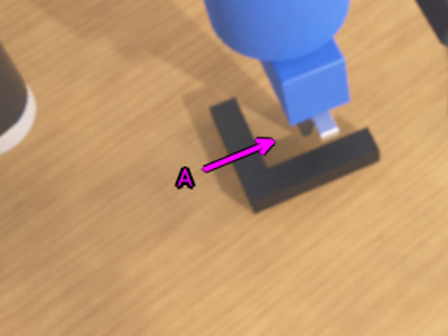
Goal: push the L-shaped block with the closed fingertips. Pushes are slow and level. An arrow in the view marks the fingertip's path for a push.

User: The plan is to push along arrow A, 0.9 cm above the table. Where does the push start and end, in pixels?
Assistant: From (205, 169) to (271, 141)

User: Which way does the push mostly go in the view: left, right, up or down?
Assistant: right

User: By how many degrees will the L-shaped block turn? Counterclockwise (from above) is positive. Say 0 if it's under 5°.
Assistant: -11
